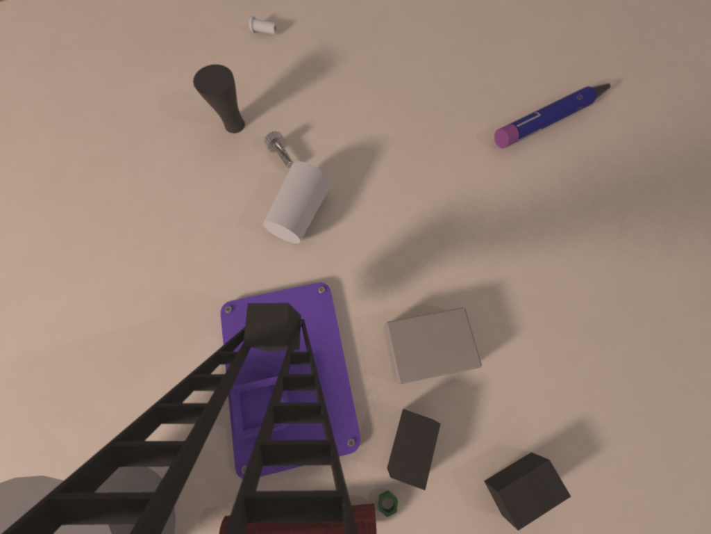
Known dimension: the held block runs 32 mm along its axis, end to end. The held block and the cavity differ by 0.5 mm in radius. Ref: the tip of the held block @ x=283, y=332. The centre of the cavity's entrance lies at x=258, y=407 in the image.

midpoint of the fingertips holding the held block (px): x=279, y=322
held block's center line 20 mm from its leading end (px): x=273, y=327
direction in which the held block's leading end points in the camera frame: [0.00, 0.30, 0.95]
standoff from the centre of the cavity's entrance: 13.4 mm
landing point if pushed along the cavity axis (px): x=288, y=335
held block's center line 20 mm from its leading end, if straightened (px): x=274, y=327
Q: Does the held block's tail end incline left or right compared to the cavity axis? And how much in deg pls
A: 1° left
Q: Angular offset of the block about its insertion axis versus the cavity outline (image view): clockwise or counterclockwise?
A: clockwise
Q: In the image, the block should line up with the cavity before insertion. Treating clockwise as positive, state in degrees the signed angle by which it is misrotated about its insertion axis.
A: +13°
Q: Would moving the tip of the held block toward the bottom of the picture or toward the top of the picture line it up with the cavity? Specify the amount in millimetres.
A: 37.3 mm down
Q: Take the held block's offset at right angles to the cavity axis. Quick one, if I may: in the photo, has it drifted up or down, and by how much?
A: Up, 37.3 mm
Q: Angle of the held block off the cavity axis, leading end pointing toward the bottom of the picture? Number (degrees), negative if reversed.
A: 0
